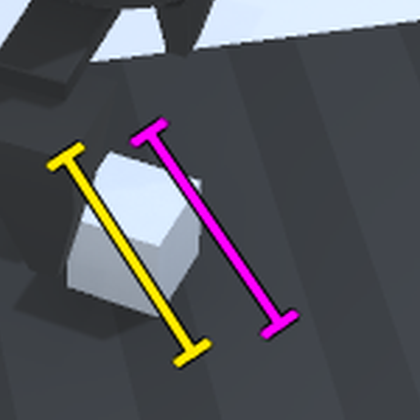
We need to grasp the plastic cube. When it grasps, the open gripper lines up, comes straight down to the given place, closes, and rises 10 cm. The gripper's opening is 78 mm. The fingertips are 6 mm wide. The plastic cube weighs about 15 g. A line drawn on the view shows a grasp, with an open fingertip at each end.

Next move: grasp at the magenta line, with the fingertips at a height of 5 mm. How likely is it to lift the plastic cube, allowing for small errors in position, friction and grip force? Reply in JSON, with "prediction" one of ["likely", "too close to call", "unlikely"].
{"prediction": "unlikely"}
